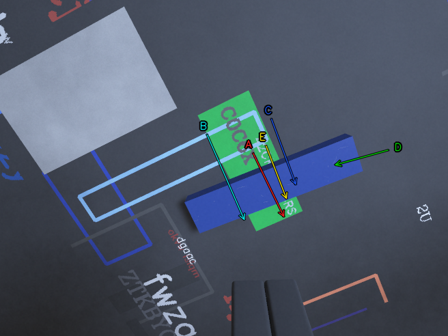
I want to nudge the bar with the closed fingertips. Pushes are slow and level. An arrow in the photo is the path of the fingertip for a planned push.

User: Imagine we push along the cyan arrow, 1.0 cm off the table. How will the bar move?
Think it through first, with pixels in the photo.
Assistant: The push goes from [206, 134] to [244, 219].
In the photo, it goes mostly down.
The center of mass is at [271, 183].
The push's line passes left of the center of mass.
Pushing down, left of the center of mass, turns it counterclockwise.
Answer: It slides, and turns counterclockwise by about 30° (seen from above).
